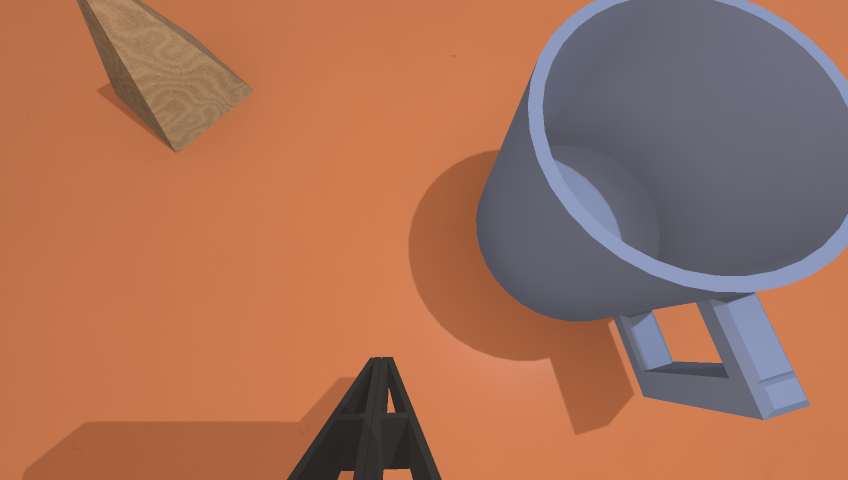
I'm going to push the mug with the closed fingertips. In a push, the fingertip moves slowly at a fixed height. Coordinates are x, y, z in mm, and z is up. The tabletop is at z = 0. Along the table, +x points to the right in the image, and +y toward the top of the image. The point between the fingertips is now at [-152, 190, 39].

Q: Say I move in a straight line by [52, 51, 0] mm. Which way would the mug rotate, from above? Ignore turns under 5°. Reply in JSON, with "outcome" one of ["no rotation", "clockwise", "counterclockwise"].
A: {"outcome": "clockwise"}

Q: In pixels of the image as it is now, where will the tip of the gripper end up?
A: [541, 210]
